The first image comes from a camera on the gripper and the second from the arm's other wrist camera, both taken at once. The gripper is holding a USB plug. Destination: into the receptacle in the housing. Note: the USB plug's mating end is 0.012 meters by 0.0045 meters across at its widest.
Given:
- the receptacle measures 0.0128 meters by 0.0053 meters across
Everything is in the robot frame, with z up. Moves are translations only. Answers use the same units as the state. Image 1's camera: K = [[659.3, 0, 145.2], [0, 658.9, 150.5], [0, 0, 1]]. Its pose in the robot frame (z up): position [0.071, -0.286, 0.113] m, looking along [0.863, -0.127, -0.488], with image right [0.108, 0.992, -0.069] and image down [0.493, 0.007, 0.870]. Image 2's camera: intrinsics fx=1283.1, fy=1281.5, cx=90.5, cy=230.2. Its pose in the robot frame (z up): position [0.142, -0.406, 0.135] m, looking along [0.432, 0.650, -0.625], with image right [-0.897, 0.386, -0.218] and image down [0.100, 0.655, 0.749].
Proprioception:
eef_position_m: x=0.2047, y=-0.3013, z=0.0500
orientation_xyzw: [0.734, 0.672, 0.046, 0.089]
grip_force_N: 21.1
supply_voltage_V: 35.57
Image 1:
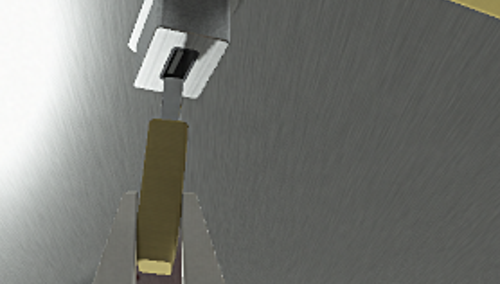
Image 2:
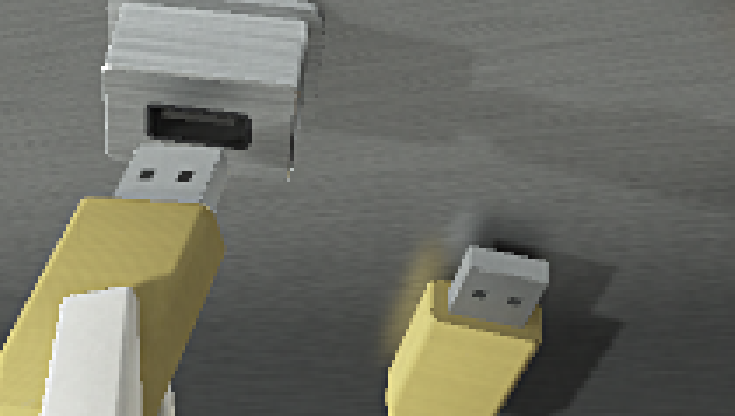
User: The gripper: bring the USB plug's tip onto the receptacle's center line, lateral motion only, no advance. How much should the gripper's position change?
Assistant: x=-0.0003, y=0.0009, z=0.0000
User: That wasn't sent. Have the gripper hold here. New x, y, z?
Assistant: x=0.2047, y=-0.3013, z=0.0500
